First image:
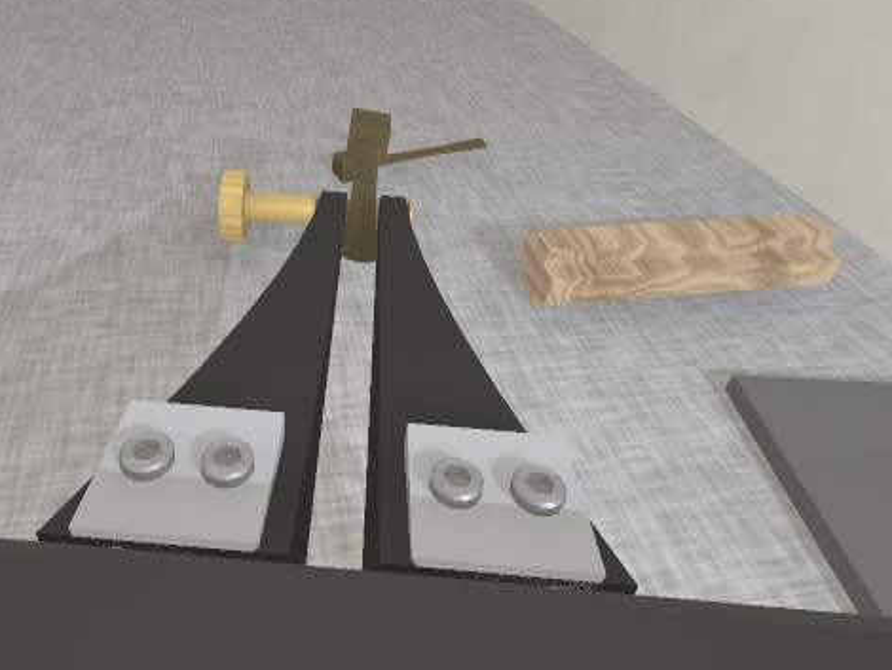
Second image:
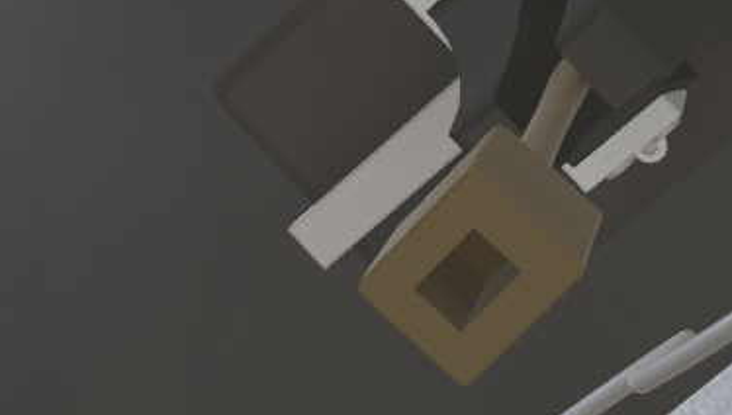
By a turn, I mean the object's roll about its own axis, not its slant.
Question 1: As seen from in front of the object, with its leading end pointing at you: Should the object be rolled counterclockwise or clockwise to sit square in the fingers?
Clockwise
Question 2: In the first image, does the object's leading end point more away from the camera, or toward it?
Away
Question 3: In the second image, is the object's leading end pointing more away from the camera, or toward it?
Toward
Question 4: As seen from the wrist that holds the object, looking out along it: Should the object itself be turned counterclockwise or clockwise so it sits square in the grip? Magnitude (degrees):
5° counterclockwise
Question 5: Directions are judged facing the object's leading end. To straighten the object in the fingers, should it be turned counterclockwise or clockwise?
Clockwise
